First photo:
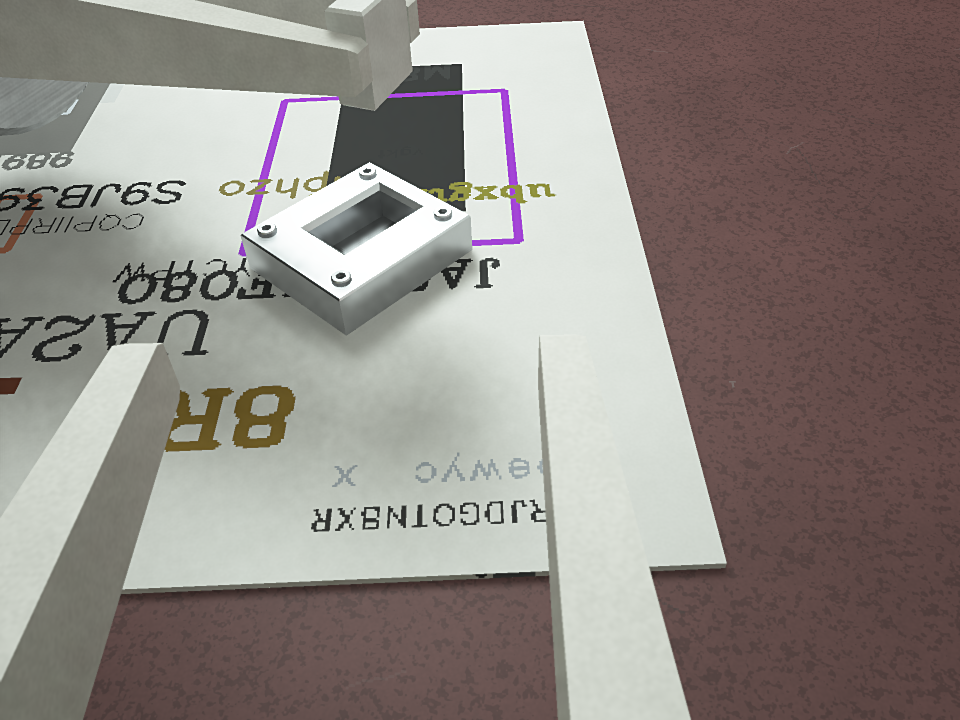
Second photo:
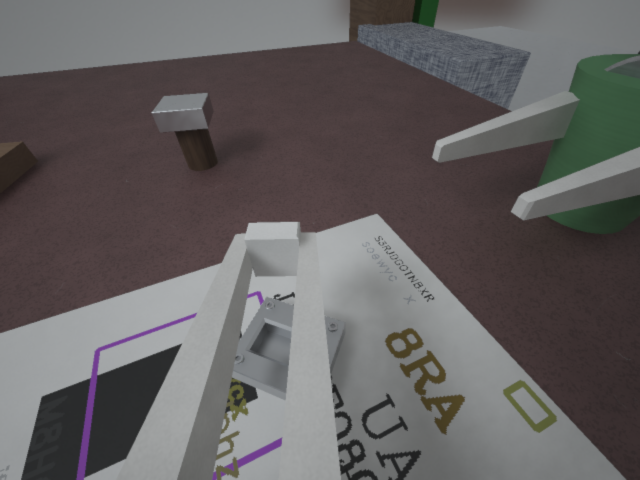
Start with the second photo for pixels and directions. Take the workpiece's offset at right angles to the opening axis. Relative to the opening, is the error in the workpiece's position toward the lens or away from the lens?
Away from the lens
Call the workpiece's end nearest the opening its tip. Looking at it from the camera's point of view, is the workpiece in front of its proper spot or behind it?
behind
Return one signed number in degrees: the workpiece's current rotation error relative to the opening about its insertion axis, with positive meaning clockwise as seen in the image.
-21
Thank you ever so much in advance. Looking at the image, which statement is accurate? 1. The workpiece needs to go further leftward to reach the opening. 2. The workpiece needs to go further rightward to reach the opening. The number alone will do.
1
